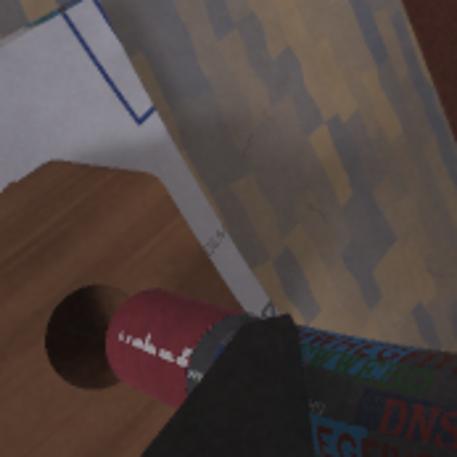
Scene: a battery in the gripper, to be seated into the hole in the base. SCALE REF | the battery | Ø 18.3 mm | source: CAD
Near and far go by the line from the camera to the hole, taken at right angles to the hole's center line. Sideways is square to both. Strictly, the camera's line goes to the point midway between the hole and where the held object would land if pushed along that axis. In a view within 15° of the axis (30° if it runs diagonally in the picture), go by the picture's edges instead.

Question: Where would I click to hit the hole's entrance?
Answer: (97, 337)

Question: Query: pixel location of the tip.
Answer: (153, 339)

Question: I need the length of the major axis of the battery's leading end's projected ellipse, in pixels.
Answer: 104

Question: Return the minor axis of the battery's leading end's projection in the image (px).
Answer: 91

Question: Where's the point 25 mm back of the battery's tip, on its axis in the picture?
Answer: (257, 378)

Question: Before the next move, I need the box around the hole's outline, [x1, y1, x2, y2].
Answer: [45, 284, 146, 389]

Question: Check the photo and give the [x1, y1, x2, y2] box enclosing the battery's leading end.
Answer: [104, 288, 198, 389]

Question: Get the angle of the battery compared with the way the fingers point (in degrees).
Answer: 50

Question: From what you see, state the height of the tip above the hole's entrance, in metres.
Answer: 0.0141

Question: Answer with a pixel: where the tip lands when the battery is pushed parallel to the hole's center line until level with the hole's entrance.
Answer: (108, 320)

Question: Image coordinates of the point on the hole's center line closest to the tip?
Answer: (141, 358)

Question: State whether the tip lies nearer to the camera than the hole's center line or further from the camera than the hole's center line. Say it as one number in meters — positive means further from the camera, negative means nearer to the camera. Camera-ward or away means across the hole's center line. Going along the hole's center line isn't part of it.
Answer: 0.0006

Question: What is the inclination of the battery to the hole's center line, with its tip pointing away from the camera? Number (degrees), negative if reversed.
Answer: 0
